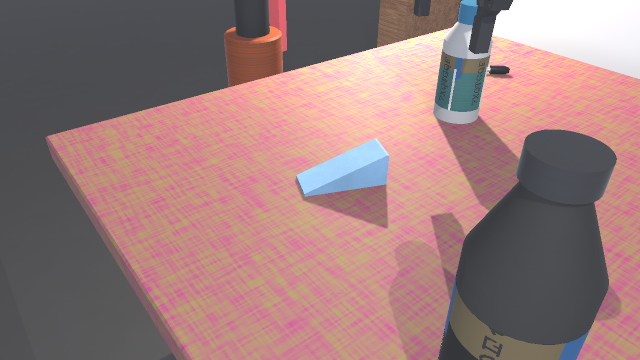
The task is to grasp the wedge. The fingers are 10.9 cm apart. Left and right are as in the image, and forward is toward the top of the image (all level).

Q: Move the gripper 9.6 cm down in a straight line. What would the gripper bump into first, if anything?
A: Nothing
